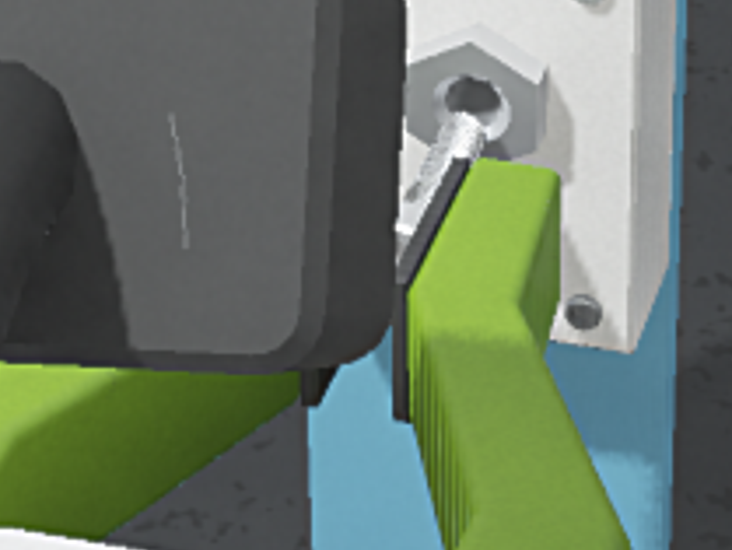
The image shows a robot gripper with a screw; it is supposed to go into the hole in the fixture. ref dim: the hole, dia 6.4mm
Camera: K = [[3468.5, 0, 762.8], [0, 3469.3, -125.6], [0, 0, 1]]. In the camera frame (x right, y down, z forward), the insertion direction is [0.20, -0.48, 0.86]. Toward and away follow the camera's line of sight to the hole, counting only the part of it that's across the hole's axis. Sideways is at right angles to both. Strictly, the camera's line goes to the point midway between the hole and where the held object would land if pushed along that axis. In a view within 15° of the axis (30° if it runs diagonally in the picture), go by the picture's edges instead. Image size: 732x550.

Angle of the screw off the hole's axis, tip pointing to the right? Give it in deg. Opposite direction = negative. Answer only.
0.0
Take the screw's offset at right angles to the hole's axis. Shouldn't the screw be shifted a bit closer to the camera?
Yes
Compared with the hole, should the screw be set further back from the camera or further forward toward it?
Further forward
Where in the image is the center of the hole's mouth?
(471, 108)
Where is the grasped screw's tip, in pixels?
(464, 131)
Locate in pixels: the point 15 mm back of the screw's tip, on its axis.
(424, 210)
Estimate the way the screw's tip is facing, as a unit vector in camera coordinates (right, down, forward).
[0.20, -0.48, 0.86]
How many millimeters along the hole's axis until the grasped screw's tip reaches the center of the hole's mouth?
2.0 mm
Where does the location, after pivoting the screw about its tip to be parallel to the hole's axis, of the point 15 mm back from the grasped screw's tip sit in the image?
(424, 210)
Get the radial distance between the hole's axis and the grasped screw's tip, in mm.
1.7
